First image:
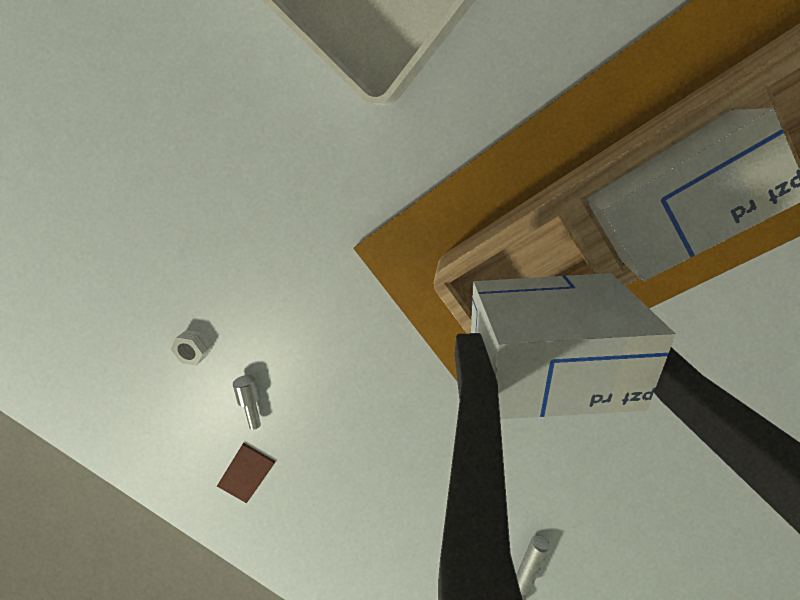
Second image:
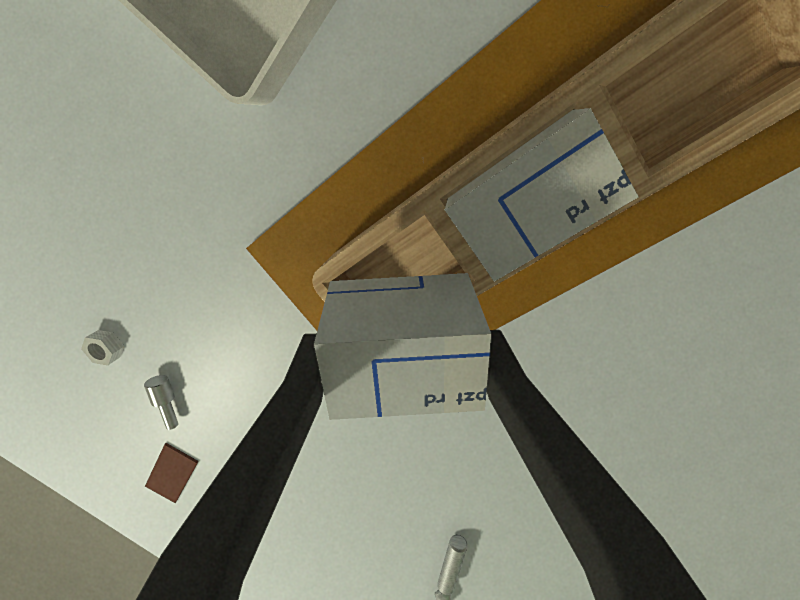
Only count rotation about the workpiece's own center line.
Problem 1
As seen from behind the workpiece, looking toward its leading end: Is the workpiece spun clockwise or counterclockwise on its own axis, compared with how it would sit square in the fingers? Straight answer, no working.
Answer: counterclockwise

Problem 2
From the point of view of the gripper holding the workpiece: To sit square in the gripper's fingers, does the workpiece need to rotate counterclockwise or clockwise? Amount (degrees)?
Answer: 3° clockwise

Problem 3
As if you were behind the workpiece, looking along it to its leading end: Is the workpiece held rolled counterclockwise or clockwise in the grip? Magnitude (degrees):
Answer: 3° counterclockwise
